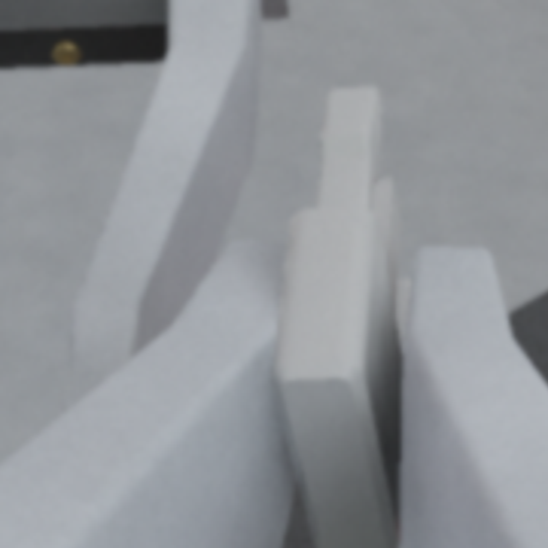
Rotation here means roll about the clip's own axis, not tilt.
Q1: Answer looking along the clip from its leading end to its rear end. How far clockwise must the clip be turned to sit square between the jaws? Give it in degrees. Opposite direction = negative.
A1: -7.1
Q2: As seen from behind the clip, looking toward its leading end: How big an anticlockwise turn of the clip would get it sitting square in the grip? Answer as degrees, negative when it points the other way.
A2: -7.1
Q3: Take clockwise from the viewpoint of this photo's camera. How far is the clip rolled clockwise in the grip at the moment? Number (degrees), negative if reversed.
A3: -7.1
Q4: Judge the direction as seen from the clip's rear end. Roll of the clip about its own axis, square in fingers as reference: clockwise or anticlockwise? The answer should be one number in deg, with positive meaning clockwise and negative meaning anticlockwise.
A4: -7.1
